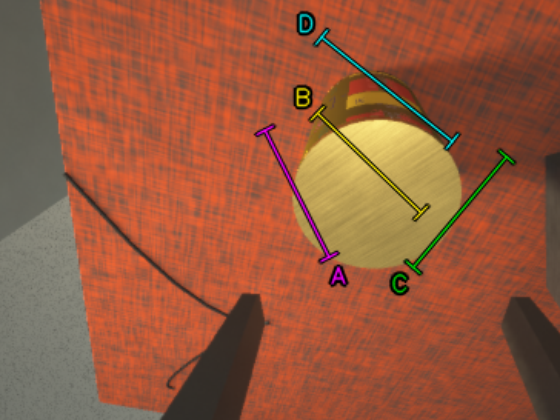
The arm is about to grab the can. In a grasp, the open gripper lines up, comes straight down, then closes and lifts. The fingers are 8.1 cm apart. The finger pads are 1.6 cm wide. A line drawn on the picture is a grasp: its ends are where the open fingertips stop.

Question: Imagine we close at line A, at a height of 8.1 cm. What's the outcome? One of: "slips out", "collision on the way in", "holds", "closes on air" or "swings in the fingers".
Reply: slips out
